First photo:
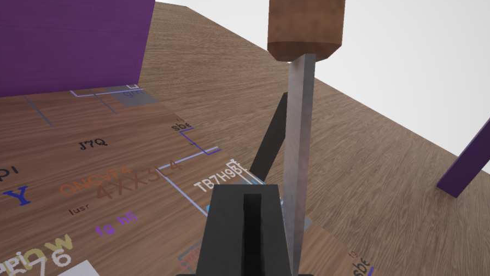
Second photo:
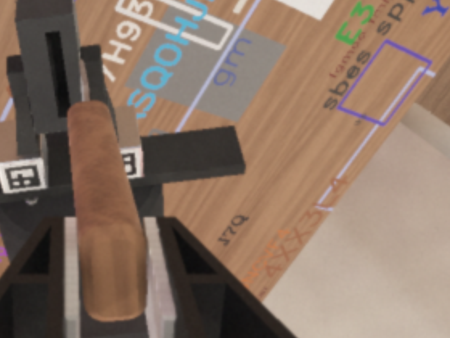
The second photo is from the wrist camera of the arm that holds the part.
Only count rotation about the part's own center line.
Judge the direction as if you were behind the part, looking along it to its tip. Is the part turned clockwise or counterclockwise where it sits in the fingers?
Counterclockwise
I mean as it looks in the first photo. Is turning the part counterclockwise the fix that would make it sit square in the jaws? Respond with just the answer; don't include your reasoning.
No
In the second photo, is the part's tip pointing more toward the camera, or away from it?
Away
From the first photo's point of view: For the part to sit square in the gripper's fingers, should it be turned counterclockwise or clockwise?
Clockwise
